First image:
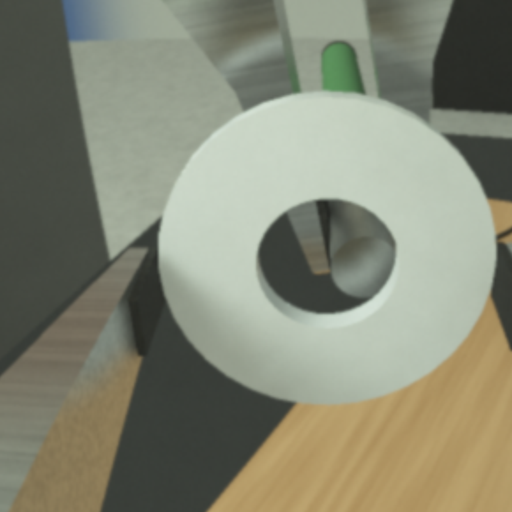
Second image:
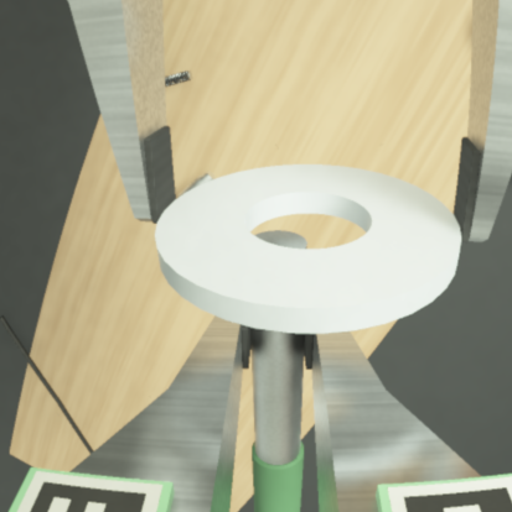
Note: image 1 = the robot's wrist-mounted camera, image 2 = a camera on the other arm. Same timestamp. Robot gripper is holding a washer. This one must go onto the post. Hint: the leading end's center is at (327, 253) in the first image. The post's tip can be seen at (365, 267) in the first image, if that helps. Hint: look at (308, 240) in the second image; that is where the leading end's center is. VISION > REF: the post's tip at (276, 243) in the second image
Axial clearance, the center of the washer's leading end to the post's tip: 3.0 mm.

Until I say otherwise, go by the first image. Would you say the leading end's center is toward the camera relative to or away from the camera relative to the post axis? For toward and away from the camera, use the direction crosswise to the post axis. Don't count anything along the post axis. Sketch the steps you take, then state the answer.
The first image: leading end at (327, 253), post at (365, 267)
The second image: leading end at (308, 240), post at (276, 243)
Let g be the gap along the axis, d the offset away from the first image's camera, and s the offset to the right in the first image
s ≈ -5.8 mm
In the first image it looks -2.8 mm out along the axis: 0.47 g + 0.88 d + 0.05 s = -2.8
In the second image it looks 0.4 mm out along the axis: 0.89 g + 0.45 d + 0.04 s = 0.4
Solving: g = 2.9 mm, d = -4.4 mm
So: Toward
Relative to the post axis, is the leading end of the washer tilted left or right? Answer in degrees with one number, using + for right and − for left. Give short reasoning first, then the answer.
Leading end at (327, 253)
10 mm back along its center line: (328, 283)
If it were straight, that would be at (327, 285)
The difference has a component of 0.5 px right
At about 7.1 px/mm, that's 0.5 / 7.1 = 0.1 mm
Its rear end leans asin(0.1 / 10) = 1° that way, so its leading end points left
So: -1
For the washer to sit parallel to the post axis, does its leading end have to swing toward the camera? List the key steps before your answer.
If it were straight, the washer would be seen about 27° from end-on
It's seen about 25° from end-on
Its rear end leans 27 - 25 = 2° toward the camera, so its leading end points away from the camera
So: Yes
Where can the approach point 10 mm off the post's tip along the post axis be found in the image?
(369, 299)
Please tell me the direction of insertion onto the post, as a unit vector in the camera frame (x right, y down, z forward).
[0.03, -0.40, 0.91]
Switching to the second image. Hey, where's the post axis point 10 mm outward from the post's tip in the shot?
(276, 191)
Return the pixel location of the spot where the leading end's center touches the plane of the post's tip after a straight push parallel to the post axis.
(307, 256)
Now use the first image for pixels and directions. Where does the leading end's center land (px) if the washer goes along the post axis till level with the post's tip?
(327, 244)
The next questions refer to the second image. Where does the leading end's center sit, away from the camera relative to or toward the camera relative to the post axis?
Toward
